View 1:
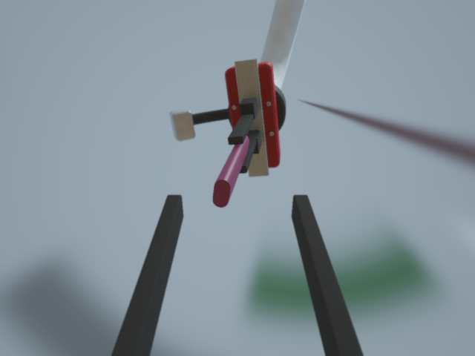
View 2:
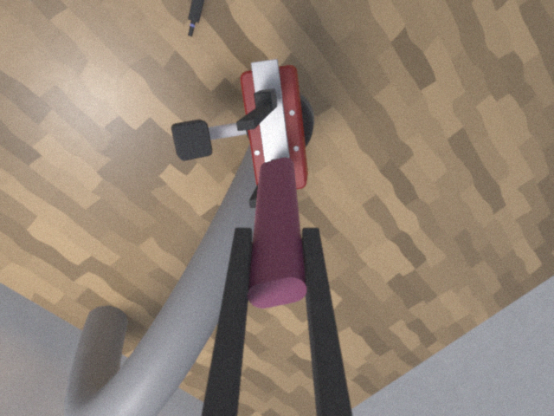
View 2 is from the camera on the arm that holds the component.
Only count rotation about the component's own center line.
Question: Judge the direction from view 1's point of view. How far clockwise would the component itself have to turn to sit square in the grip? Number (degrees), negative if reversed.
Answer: -15.2
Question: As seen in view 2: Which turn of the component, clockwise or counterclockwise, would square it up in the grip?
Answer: clockwise
